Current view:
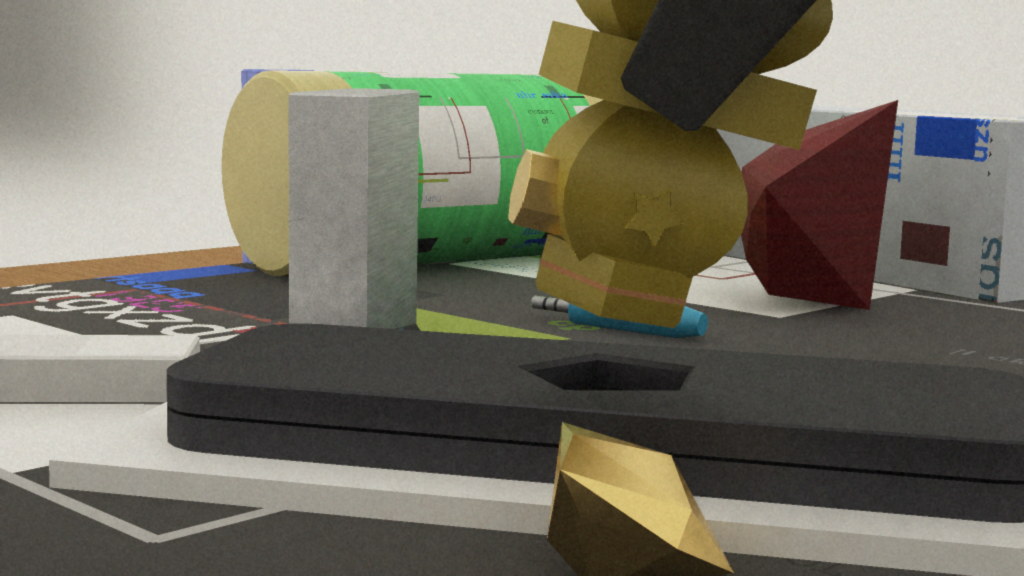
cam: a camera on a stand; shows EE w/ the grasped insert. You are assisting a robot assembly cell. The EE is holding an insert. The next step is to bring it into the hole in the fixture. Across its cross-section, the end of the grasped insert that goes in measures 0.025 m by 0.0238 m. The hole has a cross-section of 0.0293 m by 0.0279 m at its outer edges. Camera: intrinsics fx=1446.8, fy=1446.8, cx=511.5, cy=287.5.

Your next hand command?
Swing the insert's upper end 13.4 degrees to the left, pivoting on its tip. Twist it 21.8 degrees clockwise, as seen from its upper end. Move the insert 2.2 mm away from the viewer. Then push it straight in.
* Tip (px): [607, 304]
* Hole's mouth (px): [611, 372]
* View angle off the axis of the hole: 77.8 degrees
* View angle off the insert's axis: 80.1 degrees
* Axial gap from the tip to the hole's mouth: 12.1 mm
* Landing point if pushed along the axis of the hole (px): [605, 375]
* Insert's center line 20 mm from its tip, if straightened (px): [611, 186]
